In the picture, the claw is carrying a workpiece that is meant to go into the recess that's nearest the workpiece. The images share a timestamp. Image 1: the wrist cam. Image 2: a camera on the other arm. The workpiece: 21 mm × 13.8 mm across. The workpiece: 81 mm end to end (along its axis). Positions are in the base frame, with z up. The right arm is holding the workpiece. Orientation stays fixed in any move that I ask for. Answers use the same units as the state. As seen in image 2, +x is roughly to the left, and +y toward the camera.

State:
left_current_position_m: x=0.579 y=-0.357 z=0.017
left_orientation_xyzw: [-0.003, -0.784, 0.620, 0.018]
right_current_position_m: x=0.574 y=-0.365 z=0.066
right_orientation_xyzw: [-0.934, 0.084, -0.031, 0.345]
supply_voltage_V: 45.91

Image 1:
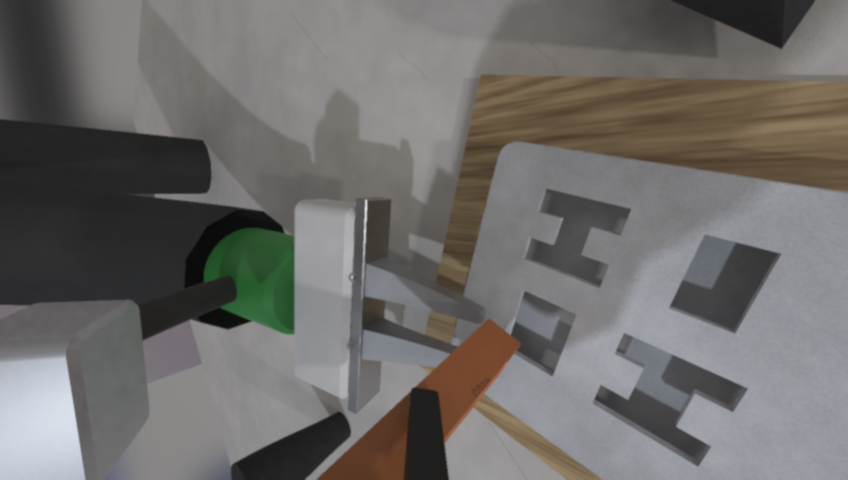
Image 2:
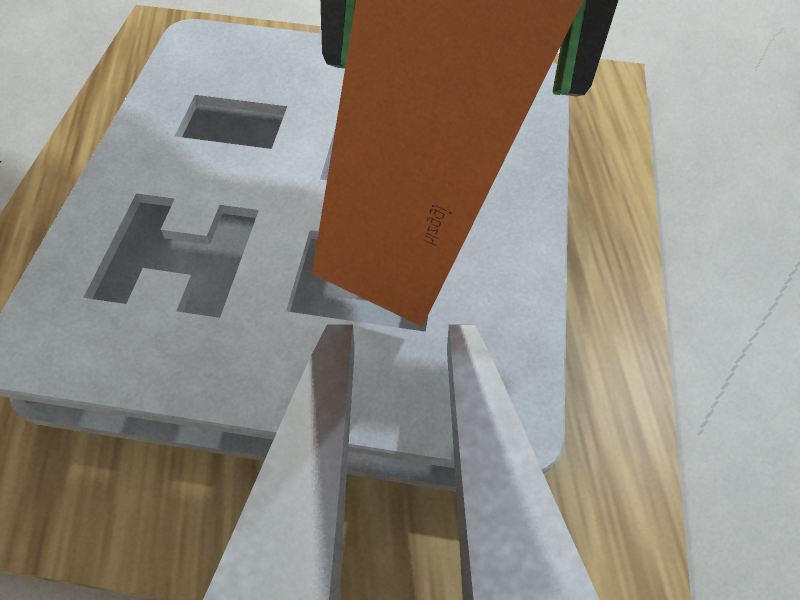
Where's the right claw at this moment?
x=0.574 y=-0.365 z=0.066
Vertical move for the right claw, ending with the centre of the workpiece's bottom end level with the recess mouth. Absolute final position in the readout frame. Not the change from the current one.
x=0.574 y=-0.365 z=0.050
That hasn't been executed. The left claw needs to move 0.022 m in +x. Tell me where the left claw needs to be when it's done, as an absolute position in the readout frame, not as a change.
x=0.601 y=-0.357 z=0.017
